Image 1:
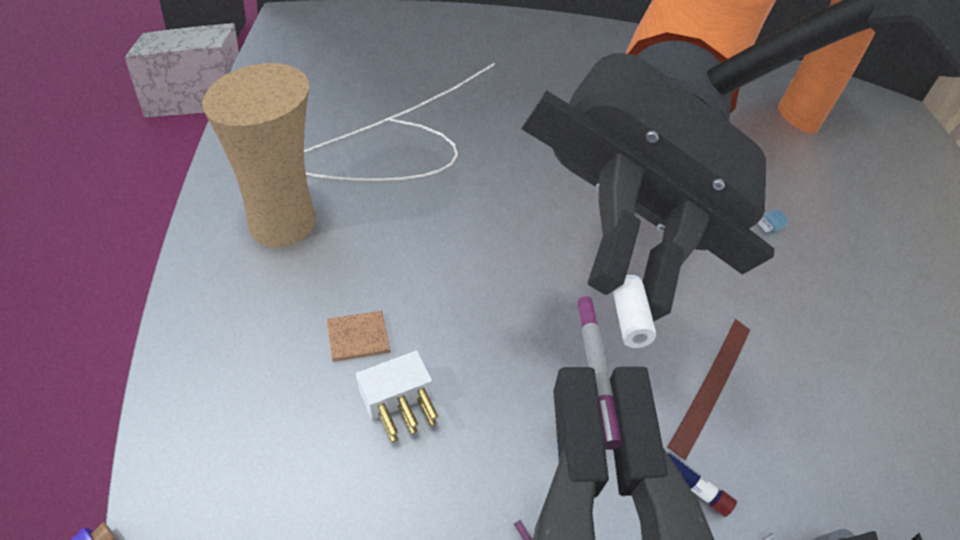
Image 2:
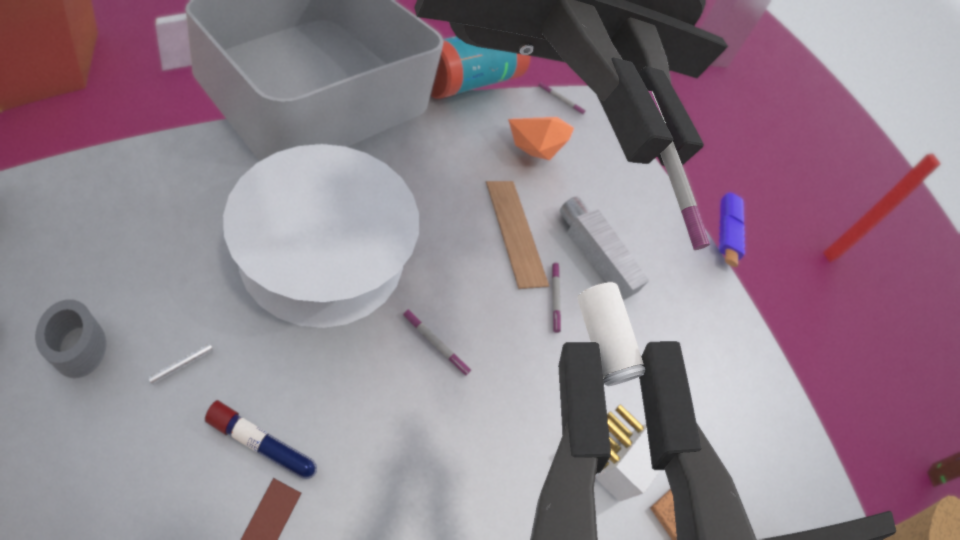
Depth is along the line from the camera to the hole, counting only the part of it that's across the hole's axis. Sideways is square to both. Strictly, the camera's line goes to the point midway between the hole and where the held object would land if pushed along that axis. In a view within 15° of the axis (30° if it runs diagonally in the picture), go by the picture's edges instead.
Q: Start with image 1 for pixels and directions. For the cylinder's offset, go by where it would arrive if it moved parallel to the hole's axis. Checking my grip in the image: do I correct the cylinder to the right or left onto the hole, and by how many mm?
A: Right, 15 mm
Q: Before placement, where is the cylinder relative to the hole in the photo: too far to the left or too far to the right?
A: It's too far to the left.
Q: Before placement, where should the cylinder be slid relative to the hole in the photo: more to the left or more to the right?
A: It should be slid more to the right.
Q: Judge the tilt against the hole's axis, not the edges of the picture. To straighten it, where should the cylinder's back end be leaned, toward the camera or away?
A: It should be leaned away from the camera.
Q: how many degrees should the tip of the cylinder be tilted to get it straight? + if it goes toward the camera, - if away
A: +5°
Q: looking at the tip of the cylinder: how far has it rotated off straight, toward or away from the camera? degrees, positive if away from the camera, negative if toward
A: +5°
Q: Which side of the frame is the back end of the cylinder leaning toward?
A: Right
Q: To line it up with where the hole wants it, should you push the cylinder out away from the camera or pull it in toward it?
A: Push out
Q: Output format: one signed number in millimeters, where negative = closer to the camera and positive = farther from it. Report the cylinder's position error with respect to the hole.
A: -27
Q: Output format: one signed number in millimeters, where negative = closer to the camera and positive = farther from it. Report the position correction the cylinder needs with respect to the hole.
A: 27
